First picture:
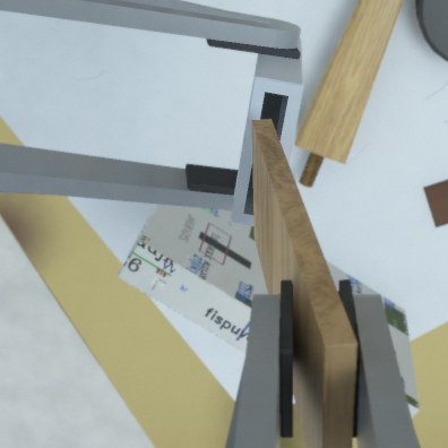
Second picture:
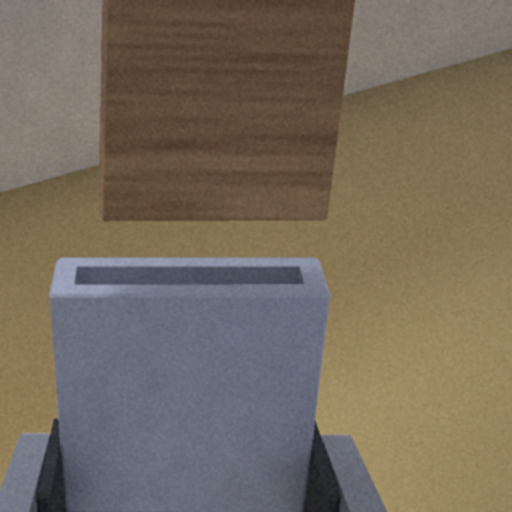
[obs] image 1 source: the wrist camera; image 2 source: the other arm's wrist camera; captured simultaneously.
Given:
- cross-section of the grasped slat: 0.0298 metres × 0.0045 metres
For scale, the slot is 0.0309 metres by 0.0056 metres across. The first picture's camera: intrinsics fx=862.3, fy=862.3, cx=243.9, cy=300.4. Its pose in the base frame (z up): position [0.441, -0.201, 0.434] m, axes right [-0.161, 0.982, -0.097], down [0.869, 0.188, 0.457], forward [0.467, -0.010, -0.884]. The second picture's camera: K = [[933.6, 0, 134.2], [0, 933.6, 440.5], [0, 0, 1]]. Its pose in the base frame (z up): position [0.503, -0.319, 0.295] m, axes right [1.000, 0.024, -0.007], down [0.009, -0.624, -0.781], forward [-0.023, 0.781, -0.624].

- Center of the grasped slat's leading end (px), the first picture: (262, 180)
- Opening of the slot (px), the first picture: (265, 156)
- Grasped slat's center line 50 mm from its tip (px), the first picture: (295, 288)
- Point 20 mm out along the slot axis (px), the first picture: (262, 185)
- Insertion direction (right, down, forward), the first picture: [0.05, -0.46, 0.89]
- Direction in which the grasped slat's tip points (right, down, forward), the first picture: [-0.10, -0.52, 0.85]
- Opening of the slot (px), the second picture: (188, 275)
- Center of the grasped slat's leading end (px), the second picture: (213, 217)
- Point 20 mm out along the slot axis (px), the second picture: (191, 127)
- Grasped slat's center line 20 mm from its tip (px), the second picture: (225, 52)
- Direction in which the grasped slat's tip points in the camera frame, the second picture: [-0.04, 0.89, 0.45]
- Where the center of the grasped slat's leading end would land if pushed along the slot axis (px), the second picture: (210, 274)
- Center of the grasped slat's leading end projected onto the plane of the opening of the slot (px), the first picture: (263, 168)
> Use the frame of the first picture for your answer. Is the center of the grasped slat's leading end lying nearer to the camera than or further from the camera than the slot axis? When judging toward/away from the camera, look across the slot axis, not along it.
Further
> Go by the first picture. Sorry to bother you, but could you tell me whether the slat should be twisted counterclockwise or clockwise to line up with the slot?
Clockwise
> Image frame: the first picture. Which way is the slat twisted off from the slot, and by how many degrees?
Counterclockwise, 11.0°
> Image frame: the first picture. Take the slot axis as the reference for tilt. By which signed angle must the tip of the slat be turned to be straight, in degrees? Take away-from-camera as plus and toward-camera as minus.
+3.4°
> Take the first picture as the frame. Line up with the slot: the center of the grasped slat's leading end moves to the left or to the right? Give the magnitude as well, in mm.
Right, 0.2 mm
